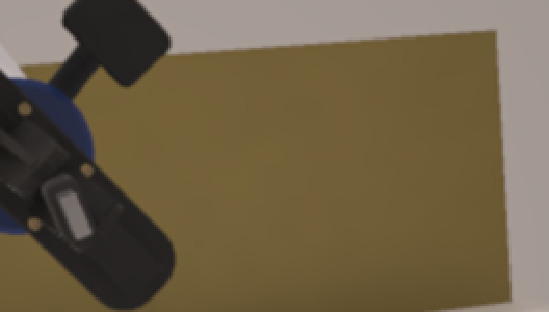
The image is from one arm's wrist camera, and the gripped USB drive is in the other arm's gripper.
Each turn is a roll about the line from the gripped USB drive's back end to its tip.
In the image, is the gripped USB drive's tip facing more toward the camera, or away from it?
Toward
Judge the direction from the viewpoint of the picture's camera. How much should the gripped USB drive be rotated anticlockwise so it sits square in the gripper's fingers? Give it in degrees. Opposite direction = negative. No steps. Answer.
22.3
